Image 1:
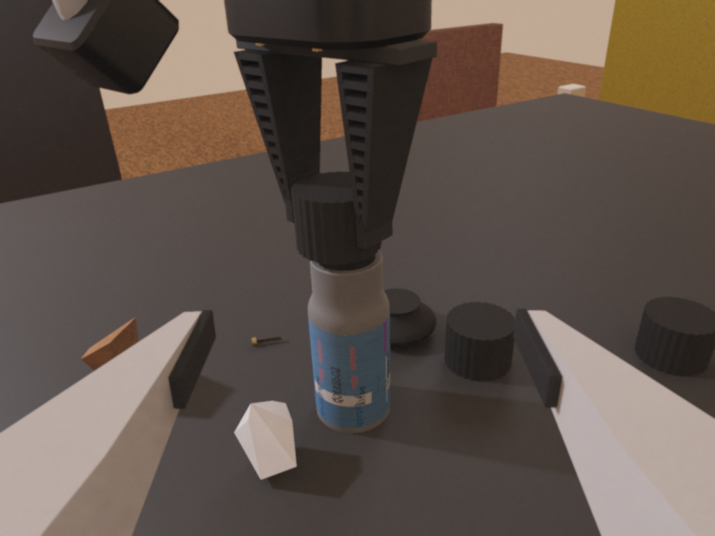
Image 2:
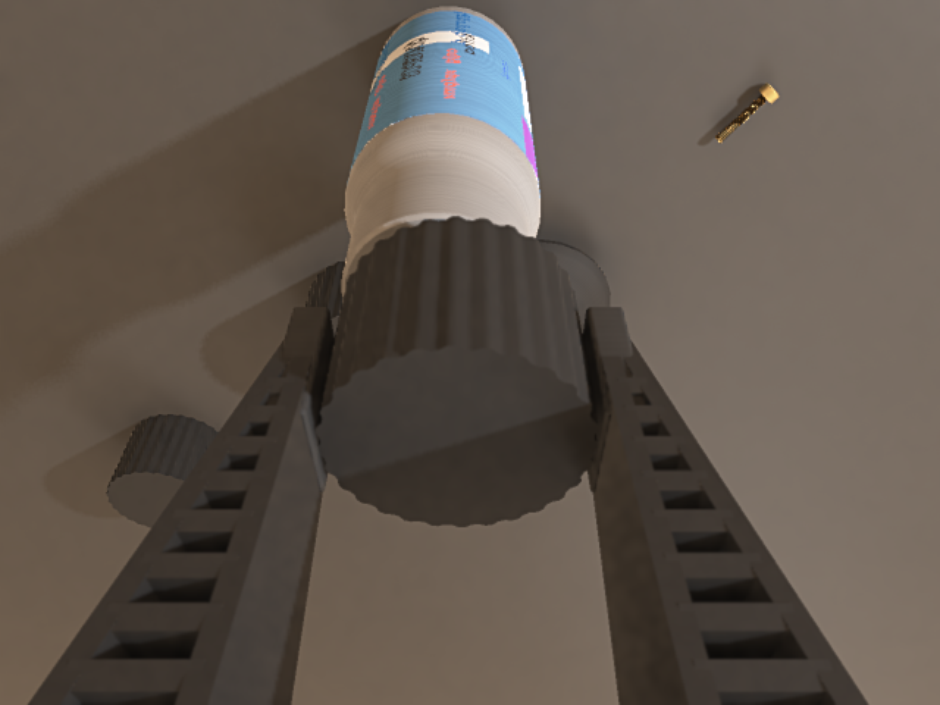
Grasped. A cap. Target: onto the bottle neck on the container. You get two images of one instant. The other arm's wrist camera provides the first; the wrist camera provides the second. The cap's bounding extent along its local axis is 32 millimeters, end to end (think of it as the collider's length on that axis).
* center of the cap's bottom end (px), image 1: x=339, y=244
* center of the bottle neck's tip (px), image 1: x=346, y=256
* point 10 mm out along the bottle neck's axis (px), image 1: x=345, y=238
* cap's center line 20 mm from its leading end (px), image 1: x=337, y=208
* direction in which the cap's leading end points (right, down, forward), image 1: [0.03, 0.88, 0.48]
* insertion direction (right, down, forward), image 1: [0.03, 0.88, 0.48]
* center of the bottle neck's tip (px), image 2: x=438, y=298
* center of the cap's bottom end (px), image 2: x=459, y=315
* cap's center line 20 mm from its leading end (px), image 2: x=458, y=393
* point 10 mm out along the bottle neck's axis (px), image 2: x=436, y=332
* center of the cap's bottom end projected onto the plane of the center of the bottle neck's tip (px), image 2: x=460, y=297
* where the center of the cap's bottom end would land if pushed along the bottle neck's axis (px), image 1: x=339, y=254
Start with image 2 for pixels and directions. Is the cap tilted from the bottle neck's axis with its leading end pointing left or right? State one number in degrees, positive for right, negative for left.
0
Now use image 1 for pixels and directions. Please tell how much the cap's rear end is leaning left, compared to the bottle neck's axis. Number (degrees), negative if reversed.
0
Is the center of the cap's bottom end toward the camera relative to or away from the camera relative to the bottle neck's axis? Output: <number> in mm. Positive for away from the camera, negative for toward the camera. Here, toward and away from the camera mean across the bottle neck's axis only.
2.8
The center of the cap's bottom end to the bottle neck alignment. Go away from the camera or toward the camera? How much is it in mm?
2.8 mm toward
